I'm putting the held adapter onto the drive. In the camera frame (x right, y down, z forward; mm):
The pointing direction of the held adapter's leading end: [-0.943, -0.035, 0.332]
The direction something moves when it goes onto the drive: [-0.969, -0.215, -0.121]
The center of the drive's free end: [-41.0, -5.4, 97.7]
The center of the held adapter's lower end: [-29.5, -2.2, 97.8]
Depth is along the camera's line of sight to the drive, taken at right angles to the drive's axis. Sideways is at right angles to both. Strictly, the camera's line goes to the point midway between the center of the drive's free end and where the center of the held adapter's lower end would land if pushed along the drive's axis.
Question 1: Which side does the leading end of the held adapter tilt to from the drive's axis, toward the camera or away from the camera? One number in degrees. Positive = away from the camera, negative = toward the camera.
27
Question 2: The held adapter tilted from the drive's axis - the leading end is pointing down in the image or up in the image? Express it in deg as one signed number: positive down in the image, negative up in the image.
9
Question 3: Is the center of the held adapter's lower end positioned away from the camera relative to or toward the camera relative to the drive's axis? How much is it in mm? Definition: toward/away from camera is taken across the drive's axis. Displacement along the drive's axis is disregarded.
Toward, 1.4 mm
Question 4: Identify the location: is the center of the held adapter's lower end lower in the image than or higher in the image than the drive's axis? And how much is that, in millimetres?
Lower, 0.7 mm
